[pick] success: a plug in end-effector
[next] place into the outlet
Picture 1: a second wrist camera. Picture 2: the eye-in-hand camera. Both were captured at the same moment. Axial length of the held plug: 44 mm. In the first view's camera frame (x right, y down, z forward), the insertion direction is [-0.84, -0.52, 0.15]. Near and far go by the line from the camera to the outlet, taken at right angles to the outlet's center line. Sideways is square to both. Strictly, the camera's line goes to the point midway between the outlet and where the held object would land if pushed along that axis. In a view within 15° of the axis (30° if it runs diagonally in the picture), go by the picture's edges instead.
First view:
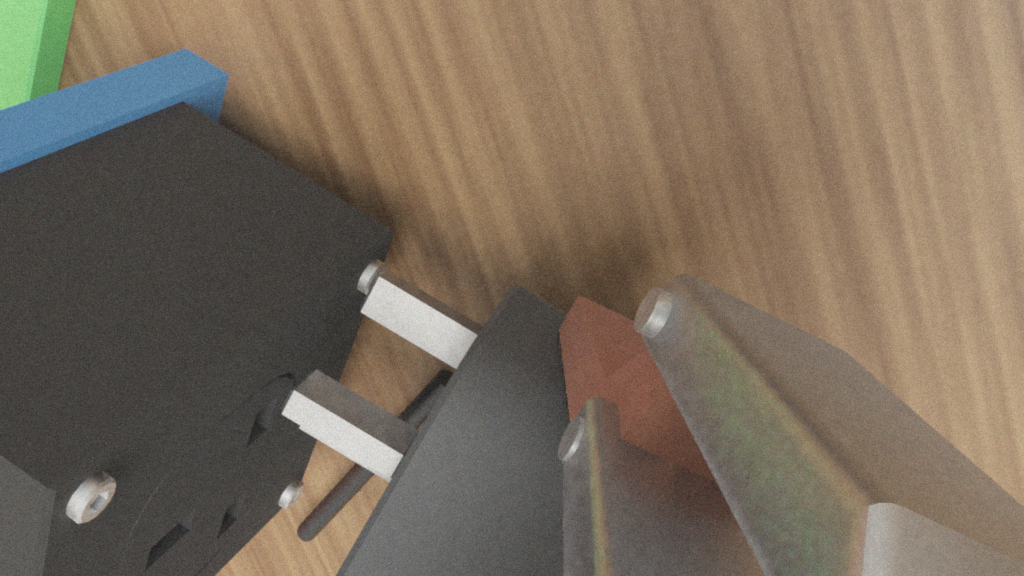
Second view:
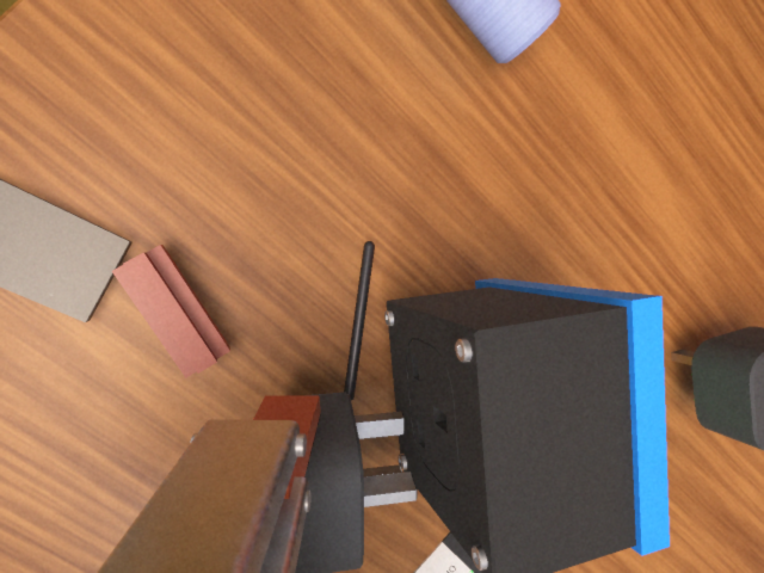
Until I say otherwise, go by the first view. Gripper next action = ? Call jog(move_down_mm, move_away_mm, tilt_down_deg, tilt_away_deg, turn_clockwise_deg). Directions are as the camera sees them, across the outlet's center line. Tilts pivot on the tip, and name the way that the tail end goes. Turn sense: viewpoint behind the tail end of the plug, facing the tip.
jog(24.3, 9.2, 3, -7, -16)
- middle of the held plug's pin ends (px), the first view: (316, 370)
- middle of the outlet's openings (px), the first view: (205, 506)
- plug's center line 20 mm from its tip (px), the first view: (437, 442)
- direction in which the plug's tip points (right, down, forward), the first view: [-0.86, -0.51, 0.02]
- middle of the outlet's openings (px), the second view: (429, 410)
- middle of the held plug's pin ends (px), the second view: (408, 469)
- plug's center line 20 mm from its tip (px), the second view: (347, 475)
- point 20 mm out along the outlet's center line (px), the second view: (364, 423)
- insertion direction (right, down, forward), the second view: [0.95, -0.12, 0.28]
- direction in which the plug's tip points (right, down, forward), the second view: [0.98, -0.05, 0.17]
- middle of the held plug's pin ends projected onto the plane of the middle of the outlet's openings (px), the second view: (420, 466)
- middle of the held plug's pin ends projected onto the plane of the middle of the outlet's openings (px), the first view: (293, 354)
